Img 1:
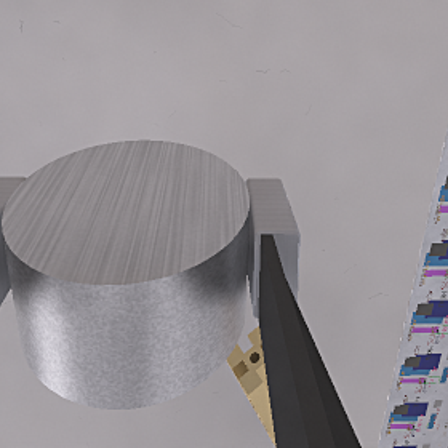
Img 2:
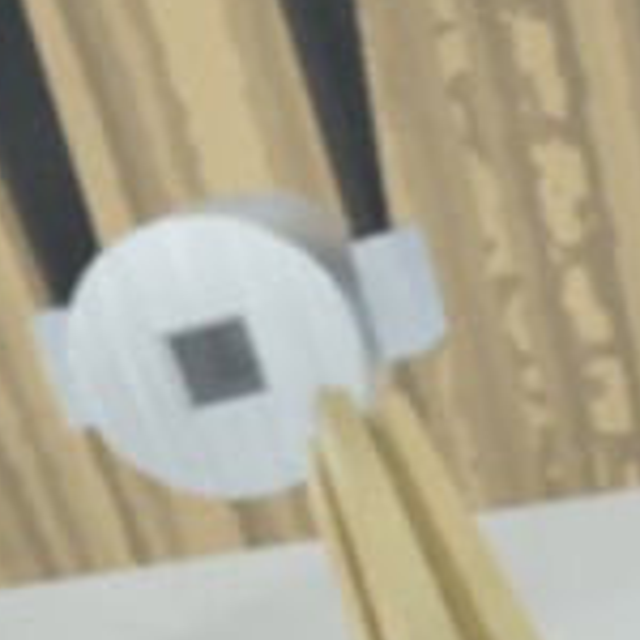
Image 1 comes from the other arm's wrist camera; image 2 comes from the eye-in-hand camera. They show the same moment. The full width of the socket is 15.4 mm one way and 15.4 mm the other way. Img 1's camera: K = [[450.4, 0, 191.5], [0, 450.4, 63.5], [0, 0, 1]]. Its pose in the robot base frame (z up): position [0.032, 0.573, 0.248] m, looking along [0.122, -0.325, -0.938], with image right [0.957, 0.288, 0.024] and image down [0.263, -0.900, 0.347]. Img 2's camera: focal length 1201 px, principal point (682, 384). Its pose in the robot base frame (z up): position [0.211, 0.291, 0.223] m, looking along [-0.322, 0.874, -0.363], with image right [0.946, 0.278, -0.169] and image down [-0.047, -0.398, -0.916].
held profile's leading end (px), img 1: (254, 357)
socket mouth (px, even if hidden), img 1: (133, 295)
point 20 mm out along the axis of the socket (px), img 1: (137, 353)
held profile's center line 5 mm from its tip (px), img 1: (259, 367)
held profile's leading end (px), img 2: (353, 430)
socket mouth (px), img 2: (214, 367)
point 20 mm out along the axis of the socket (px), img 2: (174, 400)
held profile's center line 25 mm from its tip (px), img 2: (376, 487)
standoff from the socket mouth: 31.8 mm
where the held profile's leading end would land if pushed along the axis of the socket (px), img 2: (394, 374)
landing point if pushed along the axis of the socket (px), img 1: (258, 272)
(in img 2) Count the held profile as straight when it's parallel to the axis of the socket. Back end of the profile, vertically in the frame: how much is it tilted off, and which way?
2°, down
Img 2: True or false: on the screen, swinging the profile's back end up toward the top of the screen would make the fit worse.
False
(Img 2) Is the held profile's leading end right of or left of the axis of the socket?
right
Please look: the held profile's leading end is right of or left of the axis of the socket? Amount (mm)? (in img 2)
right, 35.3 mm
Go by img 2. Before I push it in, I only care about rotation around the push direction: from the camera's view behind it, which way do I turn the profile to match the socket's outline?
Counterclockwise
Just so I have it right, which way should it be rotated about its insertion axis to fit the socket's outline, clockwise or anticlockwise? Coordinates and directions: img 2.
Anticlockwise
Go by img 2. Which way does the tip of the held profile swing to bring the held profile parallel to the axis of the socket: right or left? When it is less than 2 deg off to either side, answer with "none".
right
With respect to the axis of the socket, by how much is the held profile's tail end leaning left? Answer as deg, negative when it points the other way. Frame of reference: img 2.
-22
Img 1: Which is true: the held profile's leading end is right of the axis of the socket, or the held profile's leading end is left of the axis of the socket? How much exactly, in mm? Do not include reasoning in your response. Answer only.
right, 34.4 mm
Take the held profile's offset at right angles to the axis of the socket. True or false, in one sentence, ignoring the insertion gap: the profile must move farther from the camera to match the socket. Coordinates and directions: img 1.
False, it must not move farther from the camera.
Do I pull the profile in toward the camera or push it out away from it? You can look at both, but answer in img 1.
Pull it in toward the camera, 8.3 mm.
